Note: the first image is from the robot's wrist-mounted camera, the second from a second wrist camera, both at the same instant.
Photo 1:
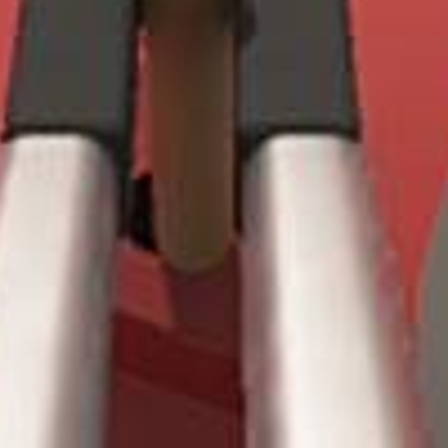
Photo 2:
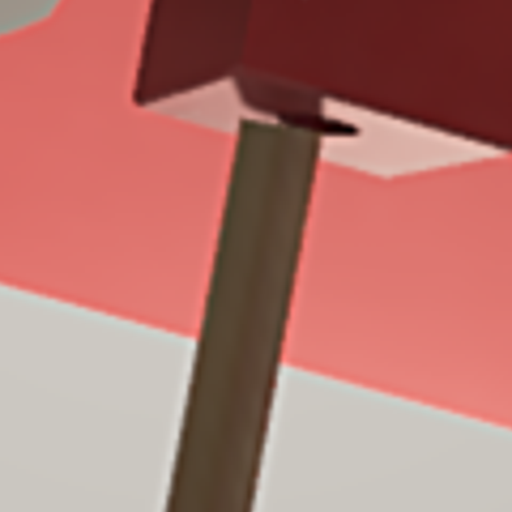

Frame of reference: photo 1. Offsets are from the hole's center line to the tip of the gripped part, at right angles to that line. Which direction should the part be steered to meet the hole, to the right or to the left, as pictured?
It should be steered to the left.
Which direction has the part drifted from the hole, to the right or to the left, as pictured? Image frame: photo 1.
It has drifted to the right.
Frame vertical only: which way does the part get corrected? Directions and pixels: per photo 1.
Toward the top
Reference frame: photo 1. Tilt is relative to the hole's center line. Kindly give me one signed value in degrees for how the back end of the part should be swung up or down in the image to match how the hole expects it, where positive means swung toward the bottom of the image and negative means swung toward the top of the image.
+10.9°
